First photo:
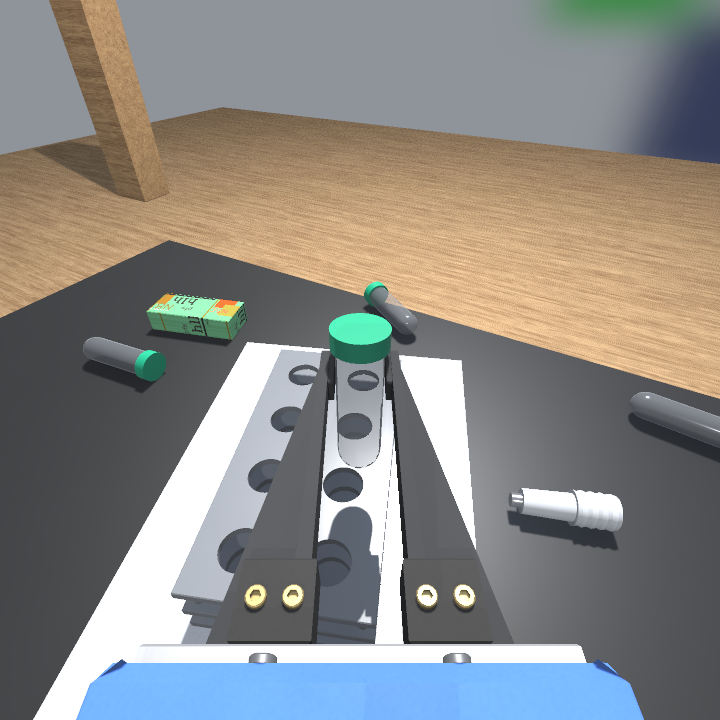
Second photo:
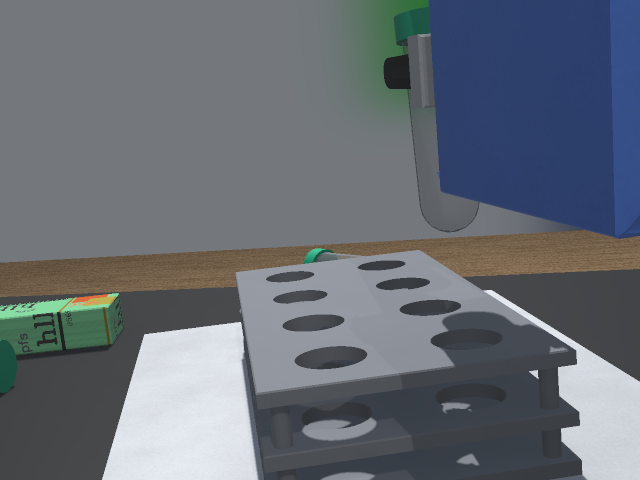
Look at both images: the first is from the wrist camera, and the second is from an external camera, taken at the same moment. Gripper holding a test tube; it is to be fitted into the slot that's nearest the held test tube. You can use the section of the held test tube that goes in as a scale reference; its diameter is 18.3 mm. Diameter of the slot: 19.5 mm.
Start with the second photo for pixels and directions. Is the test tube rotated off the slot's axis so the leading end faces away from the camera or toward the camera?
toward
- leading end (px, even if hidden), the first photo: (359,460)
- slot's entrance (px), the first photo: (343,484)
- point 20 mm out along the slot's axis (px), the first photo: (342,458)
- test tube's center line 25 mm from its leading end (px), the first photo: (359,417)
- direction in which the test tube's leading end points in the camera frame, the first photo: [-0.01, 0.83, 0.56]
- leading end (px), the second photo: (452,231)
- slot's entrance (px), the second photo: (430,307)
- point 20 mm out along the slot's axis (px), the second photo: (425,245)
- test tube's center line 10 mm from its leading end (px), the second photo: (449,199)
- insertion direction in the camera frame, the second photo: [0.10, 0.98, 0.16]
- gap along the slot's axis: 23.9 mm
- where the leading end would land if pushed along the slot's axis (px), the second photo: (457,306)
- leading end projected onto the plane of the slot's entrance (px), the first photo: (359,492)
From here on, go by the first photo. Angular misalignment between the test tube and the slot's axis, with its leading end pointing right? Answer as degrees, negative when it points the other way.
-1
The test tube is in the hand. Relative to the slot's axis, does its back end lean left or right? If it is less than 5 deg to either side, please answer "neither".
neither
